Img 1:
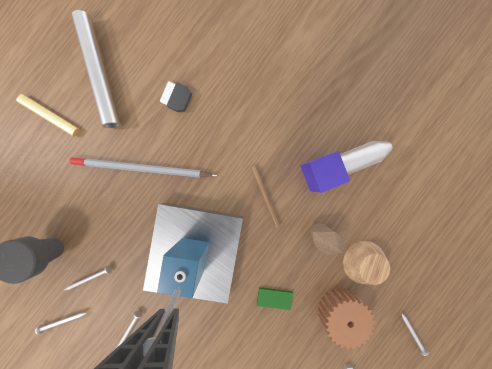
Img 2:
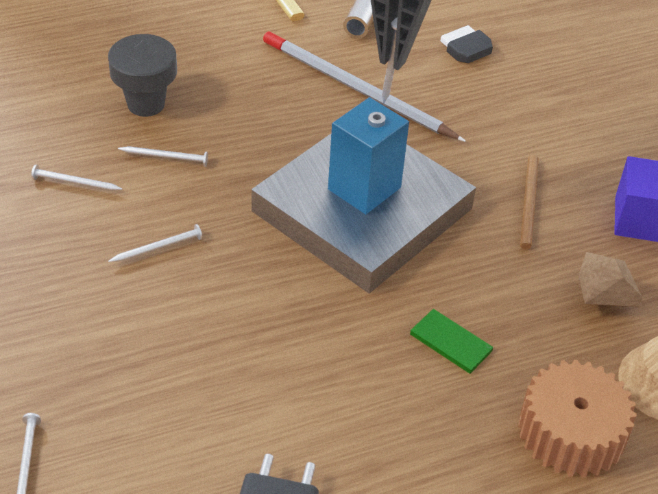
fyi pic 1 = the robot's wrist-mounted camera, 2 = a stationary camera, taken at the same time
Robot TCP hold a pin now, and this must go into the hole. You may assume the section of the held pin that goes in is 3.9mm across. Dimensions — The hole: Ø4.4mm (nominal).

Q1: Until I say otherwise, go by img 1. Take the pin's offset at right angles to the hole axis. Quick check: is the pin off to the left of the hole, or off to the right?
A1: It's off to the right.
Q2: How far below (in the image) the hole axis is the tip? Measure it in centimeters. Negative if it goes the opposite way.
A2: 0.11
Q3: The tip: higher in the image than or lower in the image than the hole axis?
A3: lower
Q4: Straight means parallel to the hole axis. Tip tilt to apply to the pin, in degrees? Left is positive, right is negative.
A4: -4.6°
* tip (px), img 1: (179, 286)
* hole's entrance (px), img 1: (179, 277)
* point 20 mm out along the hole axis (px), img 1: (169, 292)
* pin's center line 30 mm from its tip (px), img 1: (166, 316)
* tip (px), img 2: (383, 102)
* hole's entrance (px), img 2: (377, 117)
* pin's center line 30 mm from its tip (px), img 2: (393, 56)
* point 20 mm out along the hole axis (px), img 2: (380, 86)
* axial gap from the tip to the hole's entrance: 1.18 cm
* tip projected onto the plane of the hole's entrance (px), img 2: (382, 120)
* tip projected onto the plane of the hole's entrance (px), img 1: (184, 278)
